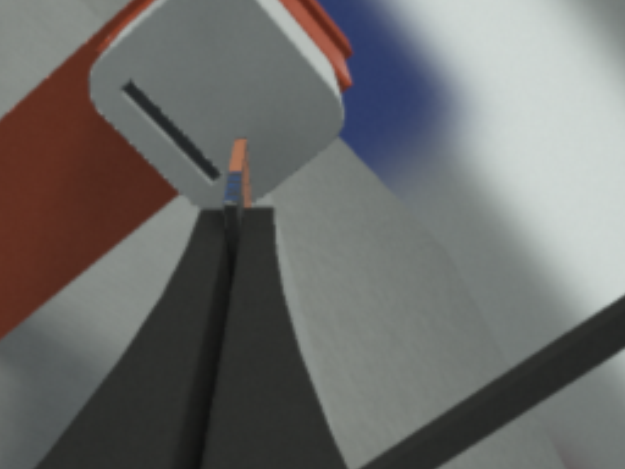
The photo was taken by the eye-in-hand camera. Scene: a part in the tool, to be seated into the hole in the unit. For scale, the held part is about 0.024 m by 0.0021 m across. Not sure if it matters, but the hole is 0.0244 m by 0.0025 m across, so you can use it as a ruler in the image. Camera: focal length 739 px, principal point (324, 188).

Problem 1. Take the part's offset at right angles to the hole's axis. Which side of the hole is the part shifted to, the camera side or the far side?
The far side, 9 mm.
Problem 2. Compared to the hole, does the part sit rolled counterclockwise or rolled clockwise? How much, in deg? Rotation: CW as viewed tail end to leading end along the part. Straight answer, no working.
37 degrees clockwise
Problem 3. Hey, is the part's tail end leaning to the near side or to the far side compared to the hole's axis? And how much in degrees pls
2 degrees to the near side
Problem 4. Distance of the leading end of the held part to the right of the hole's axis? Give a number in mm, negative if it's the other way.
+16
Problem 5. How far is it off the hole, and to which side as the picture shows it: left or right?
16 mm to the right
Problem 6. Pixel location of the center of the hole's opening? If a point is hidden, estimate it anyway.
(173, 133)
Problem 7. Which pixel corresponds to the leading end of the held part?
(245, 196)
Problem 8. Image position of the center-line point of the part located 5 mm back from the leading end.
(244, 206)
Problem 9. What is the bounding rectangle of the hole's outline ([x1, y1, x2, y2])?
[121, 81, 222, 182]
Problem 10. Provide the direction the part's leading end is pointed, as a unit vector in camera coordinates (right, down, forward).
[-0.06, -0.37, 0.93]
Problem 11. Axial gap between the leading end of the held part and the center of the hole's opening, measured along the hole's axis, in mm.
3 mm
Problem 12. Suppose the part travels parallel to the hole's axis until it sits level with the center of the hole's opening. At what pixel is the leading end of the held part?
(246, 191)
